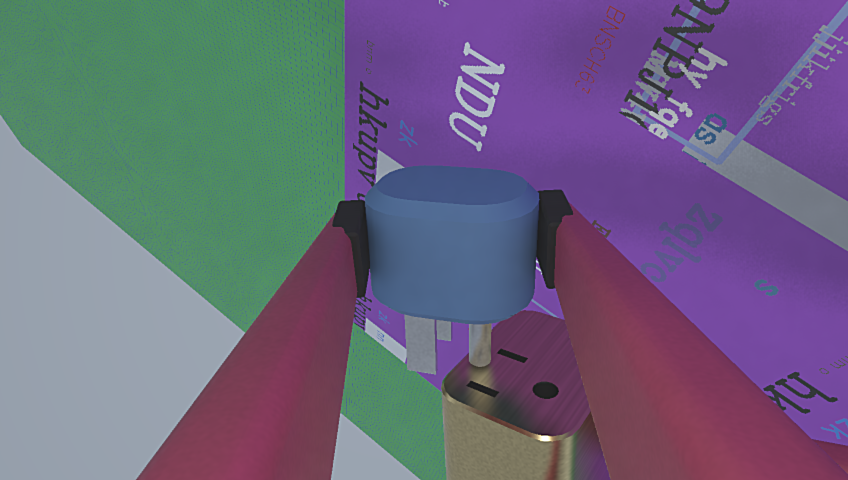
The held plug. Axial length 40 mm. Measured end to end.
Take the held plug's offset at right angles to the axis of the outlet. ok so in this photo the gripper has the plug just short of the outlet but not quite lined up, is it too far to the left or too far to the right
too far to the left

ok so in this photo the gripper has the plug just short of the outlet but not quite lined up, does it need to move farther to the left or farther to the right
farther to the right

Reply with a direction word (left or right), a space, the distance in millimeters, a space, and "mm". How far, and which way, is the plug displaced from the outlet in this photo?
left 13.9 mm

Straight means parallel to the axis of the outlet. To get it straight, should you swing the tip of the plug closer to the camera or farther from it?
farther

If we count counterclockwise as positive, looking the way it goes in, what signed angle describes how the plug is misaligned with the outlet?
19°

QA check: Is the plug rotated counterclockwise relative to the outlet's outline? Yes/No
Yes

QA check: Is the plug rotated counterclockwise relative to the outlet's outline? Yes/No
Yes

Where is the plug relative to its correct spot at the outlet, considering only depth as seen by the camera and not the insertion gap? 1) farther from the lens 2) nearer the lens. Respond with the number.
1

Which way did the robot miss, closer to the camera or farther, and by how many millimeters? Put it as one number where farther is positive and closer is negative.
+6.9 mm

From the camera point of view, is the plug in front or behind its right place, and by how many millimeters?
Behind, 6.9 mm
